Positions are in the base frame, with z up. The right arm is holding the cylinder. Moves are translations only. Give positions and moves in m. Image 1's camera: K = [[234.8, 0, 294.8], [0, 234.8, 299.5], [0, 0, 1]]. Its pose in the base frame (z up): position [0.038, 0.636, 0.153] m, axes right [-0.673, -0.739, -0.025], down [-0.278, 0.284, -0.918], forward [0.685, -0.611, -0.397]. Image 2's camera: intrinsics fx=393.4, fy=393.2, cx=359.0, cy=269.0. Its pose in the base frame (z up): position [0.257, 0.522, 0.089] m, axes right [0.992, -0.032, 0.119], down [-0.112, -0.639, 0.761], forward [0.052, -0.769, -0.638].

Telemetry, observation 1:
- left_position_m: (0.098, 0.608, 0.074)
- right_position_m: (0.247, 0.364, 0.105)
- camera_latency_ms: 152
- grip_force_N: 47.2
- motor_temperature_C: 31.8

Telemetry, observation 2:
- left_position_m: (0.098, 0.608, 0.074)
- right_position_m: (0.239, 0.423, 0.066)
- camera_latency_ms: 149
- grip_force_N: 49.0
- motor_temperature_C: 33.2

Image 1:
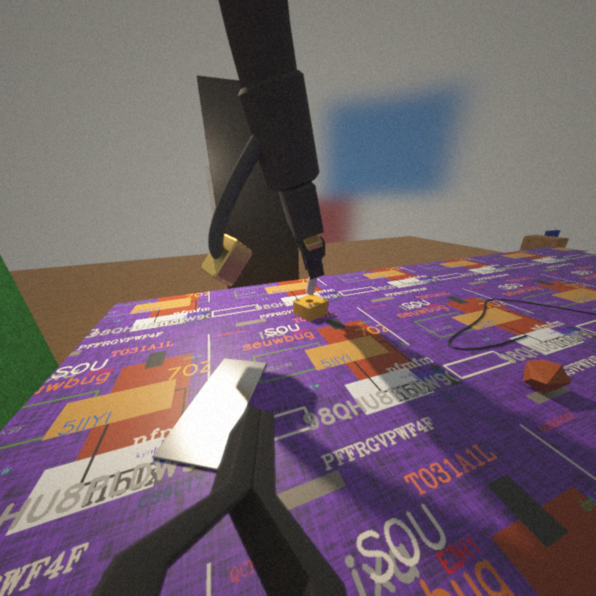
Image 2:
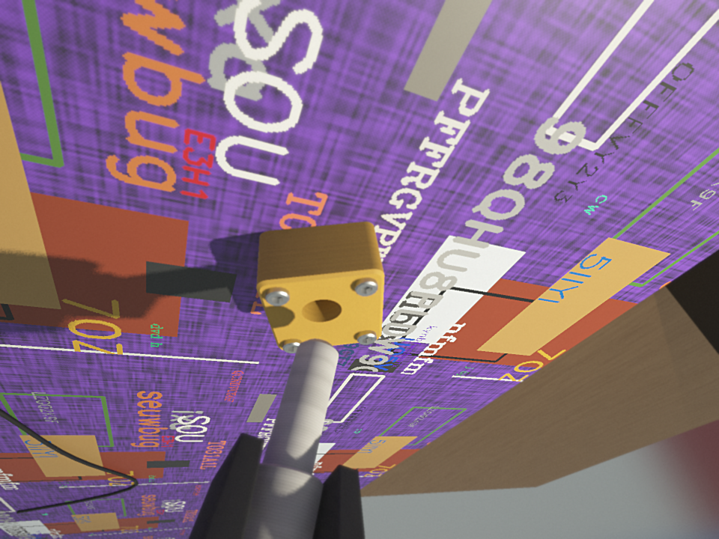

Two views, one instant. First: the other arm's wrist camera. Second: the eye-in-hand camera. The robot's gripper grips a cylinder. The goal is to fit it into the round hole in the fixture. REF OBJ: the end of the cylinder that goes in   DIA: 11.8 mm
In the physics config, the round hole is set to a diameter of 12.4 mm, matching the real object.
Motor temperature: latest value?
33.2 C
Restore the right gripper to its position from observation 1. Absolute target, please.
(0.247, 0.364, 0.105)
